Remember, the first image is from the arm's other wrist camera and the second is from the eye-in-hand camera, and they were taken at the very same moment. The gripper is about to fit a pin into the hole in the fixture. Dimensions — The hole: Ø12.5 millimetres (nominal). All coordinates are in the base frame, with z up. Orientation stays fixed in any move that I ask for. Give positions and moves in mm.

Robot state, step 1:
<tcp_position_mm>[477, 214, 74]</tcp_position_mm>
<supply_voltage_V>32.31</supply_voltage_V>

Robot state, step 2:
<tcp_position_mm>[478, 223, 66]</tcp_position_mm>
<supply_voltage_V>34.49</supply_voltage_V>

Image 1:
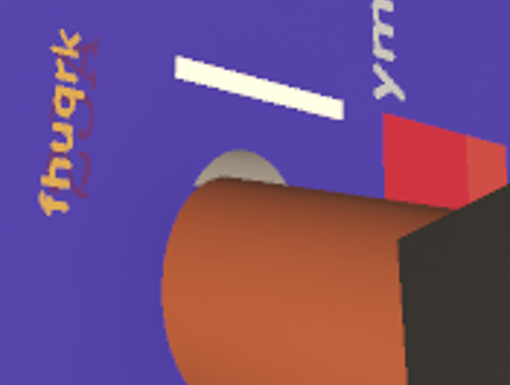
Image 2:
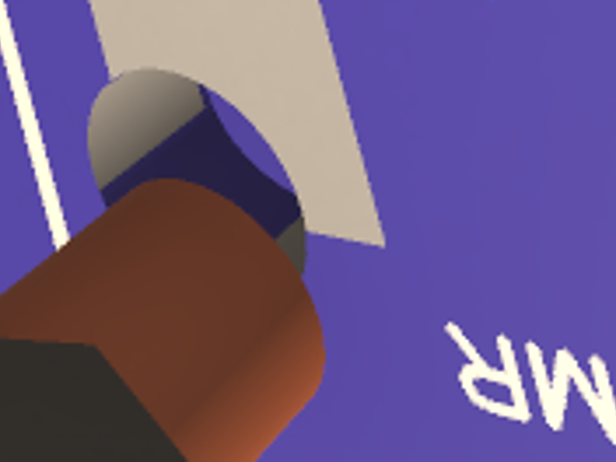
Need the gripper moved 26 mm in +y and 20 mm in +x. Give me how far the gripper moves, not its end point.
[20, 26, 0]
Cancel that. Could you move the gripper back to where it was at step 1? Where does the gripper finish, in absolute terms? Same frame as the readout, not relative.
[477, 214, 74]
